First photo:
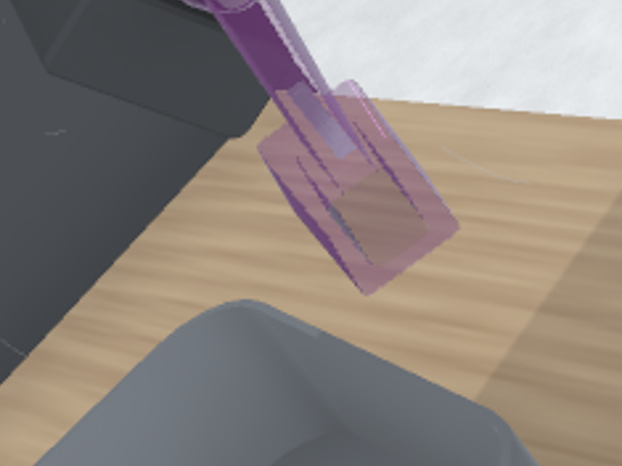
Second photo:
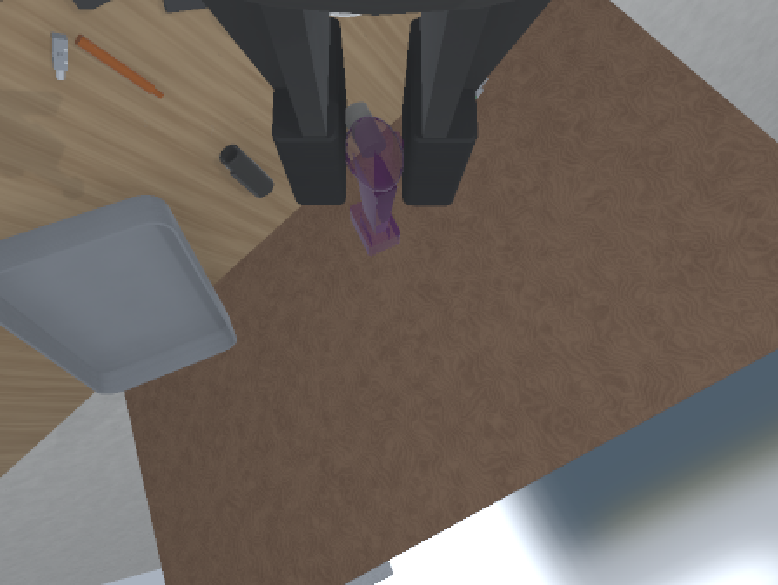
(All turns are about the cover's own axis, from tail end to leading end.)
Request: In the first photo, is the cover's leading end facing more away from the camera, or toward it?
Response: toward
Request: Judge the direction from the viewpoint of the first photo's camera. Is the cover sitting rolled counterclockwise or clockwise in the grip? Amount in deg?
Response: clockwise, 26°
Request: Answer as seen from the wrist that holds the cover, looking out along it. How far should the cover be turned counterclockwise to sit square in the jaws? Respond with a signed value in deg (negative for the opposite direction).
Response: -26
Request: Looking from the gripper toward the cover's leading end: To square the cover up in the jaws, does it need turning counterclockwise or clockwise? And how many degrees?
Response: clockwise, 26°
